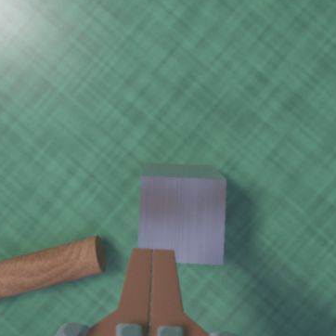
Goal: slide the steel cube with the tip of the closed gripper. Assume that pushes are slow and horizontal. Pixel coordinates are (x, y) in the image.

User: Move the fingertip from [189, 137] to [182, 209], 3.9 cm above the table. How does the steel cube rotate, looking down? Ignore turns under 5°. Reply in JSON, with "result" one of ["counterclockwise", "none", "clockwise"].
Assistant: {"result": "none"}

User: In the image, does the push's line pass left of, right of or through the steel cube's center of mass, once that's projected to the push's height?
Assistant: Through it

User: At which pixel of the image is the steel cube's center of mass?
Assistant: [179, 207]

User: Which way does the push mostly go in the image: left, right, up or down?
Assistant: down
